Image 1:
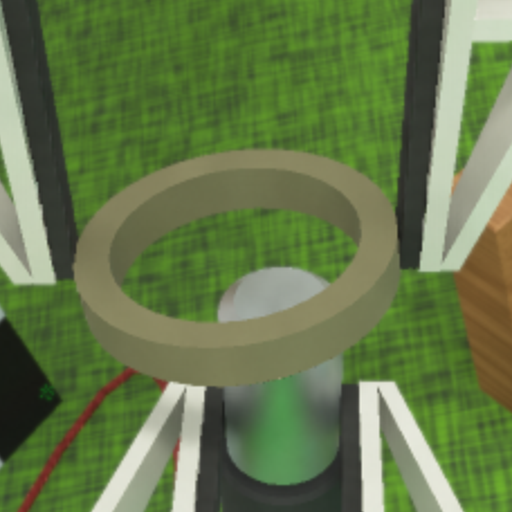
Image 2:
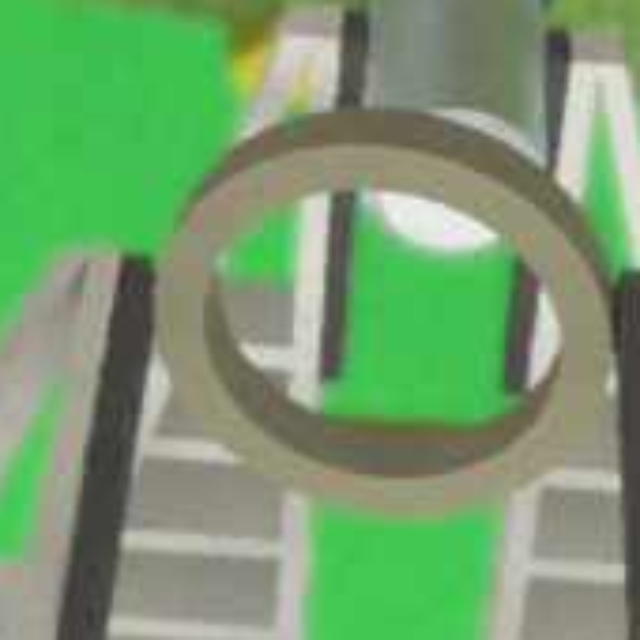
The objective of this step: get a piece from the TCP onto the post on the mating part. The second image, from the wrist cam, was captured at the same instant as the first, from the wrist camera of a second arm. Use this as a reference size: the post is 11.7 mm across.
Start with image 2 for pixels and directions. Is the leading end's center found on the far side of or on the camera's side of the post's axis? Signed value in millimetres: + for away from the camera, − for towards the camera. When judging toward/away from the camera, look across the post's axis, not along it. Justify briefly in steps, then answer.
Image 2: leading end at (391, 297), post at (451, 197)
Image 1: leading end at (242, 281), post at (281, 300)
Let g be the gap along the axis, d the offset away from image 2's camera, and s the offset to the right in image 2
s ≈ -3.4 mm
In image 2 it looks 6.3 mm out along the axis: 0.67 g + 0.75 d + 0.01 s = 6.3
In image 1 it looks 1.7 mm out along the axis: 0.69 g - 0.73 d + 0.01 s = 1.7
Solving: g = 5.9 mm, d = 3.2 mm
So: 3.2
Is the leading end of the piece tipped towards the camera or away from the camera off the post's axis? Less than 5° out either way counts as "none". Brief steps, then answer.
Leading end at (391, 297)
10 mm back along its center line: (366, 399)
If it were straight, that would be at (385, 418)
The difference has a component of 15.7 px towards the camera
At about 11.75 px/mm, that's 15.7 / 11.75 = 1.3 mm
Its tail end leans asin(1.3 / 10) = 7° that way, so its leading end points away from the camera
So: away
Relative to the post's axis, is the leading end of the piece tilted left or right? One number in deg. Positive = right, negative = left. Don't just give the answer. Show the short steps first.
Leading end at (391, 297)
10 mm back along its center line: (366, 399)
If it were straight, that would be at (385, 418)
The difference has a component of 19.0 px left
At about 17.33 px/mm, that's 19.0 / 17.33 = 1.1 mm
Its tail end leans asin(1.1 / 10) = 6° that way, so its leading end points right
So: 6
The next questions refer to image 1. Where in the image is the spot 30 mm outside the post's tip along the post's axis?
(277, 23)
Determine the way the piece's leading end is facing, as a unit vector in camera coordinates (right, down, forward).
[0.09, 0.71, 0.70]
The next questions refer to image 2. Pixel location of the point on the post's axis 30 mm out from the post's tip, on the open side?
(441, 576)
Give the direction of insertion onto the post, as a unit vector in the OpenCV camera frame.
[-0.02, -0.71, 0.70]
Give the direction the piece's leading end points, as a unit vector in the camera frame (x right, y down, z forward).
[0.08, -0.60, 0.79]
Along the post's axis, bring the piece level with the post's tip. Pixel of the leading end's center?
(395, 232)
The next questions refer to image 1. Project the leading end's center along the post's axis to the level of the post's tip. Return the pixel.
(244, 327)
